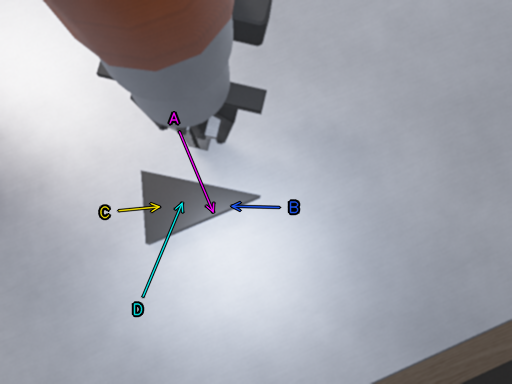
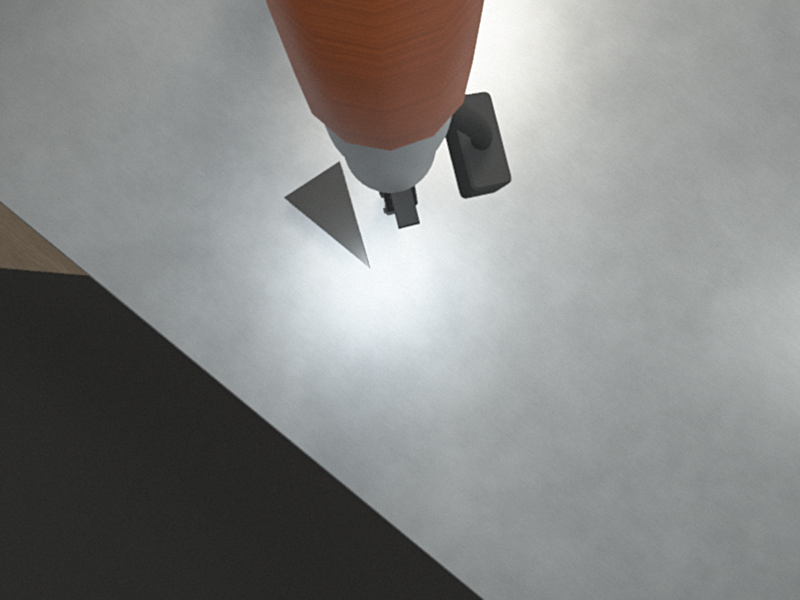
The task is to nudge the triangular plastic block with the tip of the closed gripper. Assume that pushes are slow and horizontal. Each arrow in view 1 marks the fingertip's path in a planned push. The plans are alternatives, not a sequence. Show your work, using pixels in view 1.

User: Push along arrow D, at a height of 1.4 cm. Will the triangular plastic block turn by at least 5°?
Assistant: Center of mass: (183, 204)
Path: (143, 296) to (182, 203)
Looking along the push, its line passes 0.1 cm left of the center of mass.
The fingertip meets that side 45° from head-on, so it slides along it, and the force ends up left of the center of mass.
That turns it clockwise.
Answer: Yes.

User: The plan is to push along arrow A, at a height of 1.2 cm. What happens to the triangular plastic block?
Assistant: Center of mass: (183, 204)
Path: (179, 131) to (213, 211)
Looking along the push, its line passes 2.0 cm left of the center of mass.
Pushing on the left turns it clockwise.
Answer: It slides, and turns clockwise by about 35° (seen from above).
